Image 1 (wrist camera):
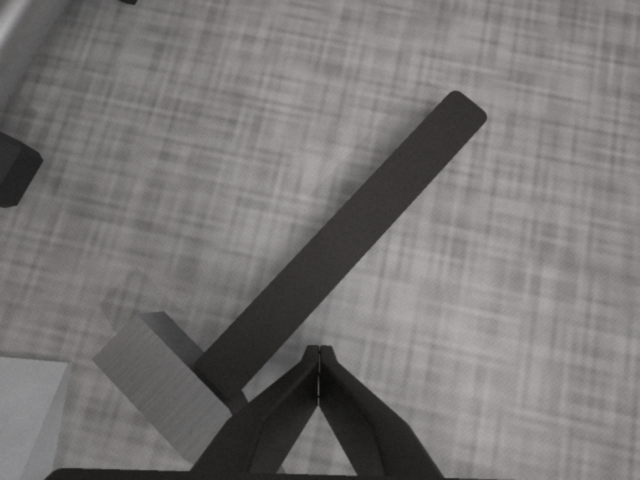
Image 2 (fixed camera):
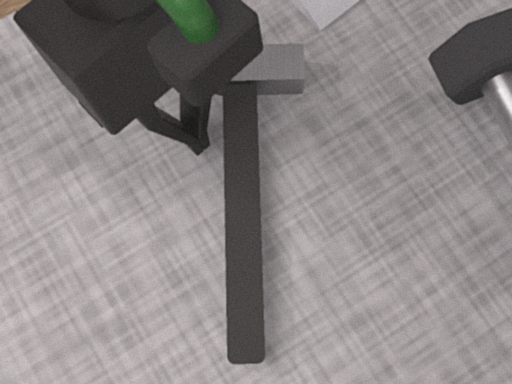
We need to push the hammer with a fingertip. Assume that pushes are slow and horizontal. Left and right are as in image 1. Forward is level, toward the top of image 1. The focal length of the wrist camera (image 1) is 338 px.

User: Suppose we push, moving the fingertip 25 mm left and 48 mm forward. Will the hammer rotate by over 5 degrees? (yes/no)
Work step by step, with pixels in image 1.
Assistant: The push goes from (319, 366) to (269, 267).
In image 1, it goes mostly up.
The center of mass is at (209, 377). Projected to the push's height, it's at (213, 374).
The push's line passes right of the center of mass.
Pushing up, right of the center of mass, turns it counterclockwise.
Answer: yes
